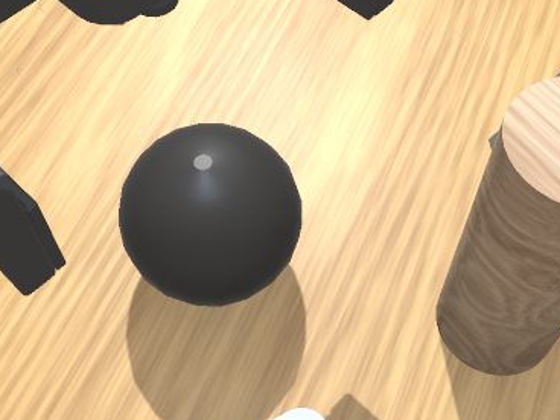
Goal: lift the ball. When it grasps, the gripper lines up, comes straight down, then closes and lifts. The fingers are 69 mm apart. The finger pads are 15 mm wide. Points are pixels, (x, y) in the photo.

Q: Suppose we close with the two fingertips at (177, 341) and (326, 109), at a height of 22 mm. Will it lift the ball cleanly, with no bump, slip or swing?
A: Yes.
